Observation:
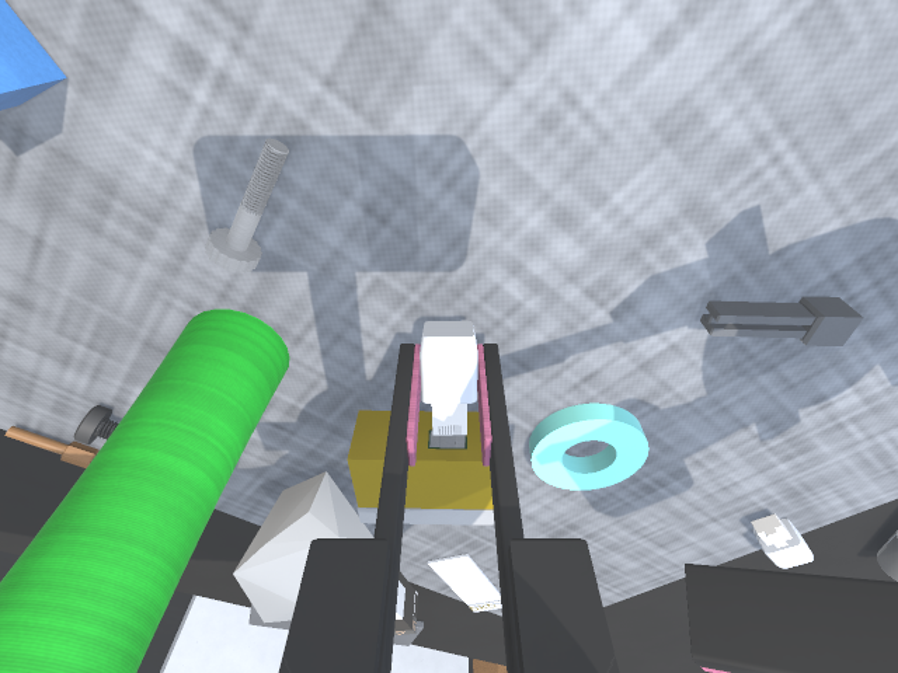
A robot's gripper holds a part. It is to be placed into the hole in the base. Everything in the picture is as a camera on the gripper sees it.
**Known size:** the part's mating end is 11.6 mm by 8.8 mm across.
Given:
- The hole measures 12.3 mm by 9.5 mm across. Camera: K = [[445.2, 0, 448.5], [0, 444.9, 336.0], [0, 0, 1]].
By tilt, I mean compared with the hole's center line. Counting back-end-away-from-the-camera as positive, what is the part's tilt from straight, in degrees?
14 degrees
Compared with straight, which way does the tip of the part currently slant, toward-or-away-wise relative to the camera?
Toward the camera
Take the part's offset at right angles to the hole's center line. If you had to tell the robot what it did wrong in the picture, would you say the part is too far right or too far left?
I'd say it's too far right.
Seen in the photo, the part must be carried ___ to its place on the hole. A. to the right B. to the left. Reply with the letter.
B
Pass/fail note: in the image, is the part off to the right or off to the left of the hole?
Off to the right
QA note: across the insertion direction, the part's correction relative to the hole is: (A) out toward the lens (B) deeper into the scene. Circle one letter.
A
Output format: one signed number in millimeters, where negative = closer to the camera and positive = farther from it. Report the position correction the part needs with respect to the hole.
-1.2
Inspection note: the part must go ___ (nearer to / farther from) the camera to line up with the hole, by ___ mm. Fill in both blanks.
Nearer to, 1.2 mm
